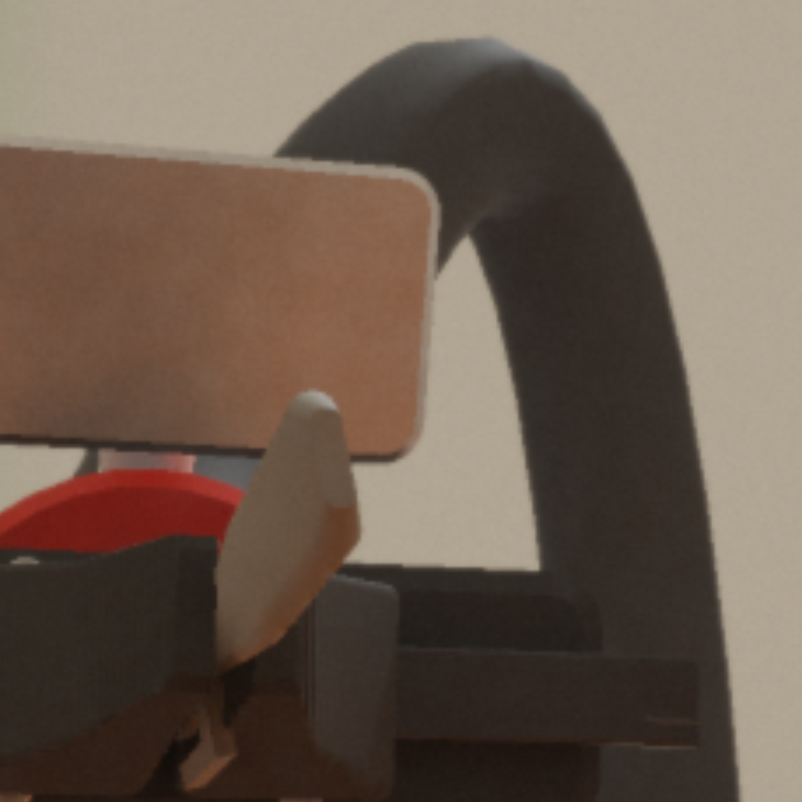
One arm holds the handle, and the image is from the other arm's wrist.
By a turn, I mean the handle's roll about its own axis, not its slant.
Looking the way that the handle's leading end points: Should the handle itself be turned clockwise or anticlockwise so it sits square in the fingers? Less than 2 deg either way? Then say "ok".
Anticlockwise

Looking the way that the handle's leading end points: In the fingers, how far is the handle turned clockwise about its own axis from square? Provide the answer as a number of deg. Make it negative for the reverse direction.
13
